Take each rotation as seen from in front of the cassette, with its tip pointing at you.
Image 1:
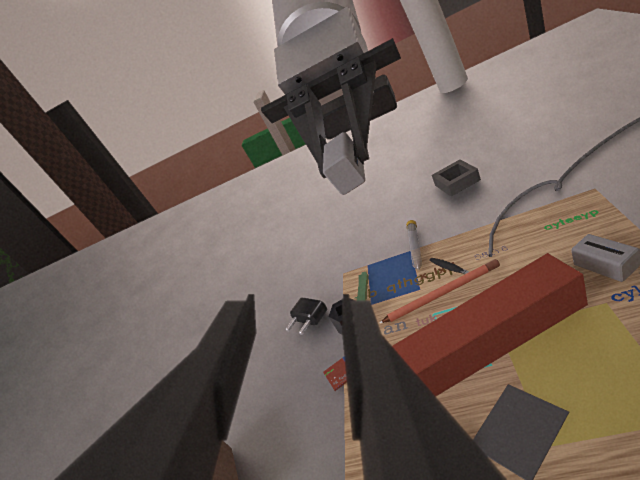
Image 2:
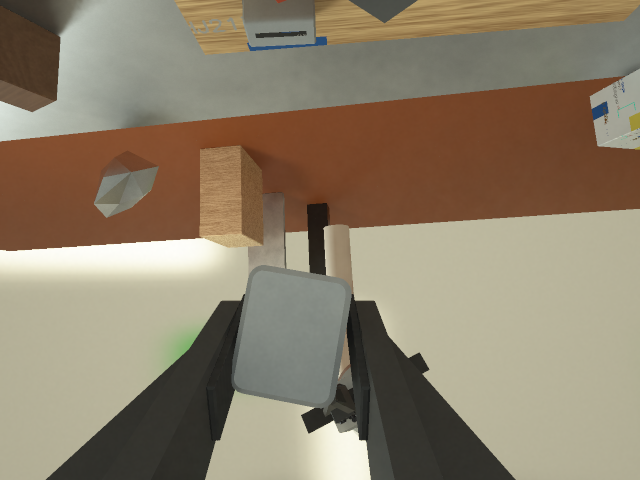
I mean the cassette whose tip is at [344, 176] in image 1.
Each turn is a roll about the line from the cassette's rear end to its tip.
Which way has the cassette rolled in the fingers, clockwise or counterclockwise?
Counterclockwise
